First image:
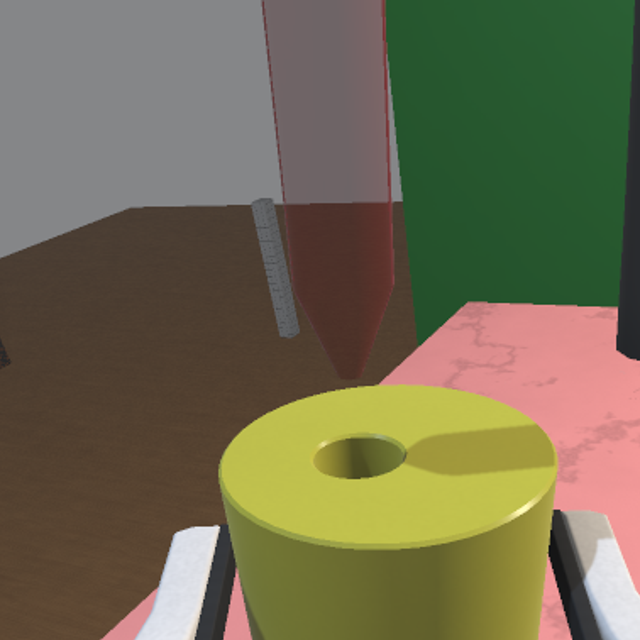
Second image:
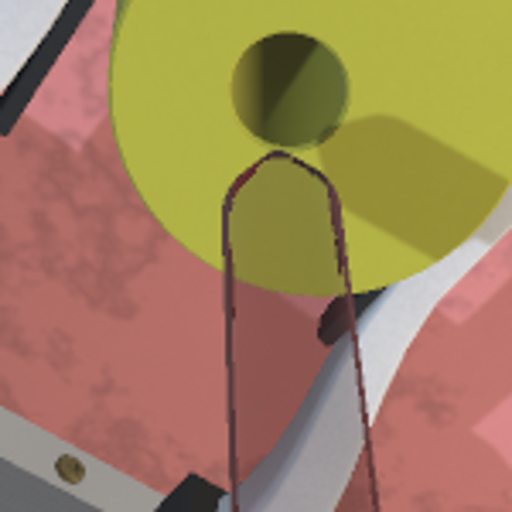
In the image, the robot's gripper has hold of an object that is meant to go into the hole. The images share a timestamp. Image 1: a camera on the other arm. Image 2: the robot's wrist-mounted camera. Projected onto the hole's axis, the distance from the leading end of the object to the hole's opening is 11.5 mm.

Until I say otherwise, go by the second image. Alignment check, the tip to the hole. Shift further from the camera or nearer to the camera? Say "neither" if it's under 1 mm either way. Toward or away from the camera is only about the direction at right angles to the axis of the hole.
Nearer
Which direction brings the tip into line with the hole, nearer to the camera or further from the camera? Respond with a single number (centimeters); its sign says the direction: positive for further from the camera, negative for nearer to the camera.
-0.1
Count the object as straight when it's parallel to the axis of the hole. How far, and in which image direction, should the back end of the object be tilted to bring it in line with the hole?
2° to the left
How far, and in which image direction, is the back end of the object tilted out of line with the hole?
2° to the right
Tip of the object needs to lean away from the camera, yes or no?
No
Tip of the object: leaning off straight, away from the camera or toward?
Away
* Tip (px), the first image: (349, 375)
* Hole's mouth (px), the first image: (358, 454)
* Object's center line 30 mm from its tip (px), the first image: (328, 71)
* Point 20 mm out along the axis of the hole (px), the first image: (346, 298)
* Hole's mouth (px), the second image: (288, 93)
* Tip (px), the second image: (277, 163)
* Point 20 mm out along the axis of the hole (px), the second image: (291, 198)
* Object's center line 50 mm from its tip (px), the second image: (302, 475)
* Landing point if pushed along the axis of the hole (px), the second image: (276, 105)
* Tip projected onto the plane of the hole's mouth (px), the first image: (356, 461)
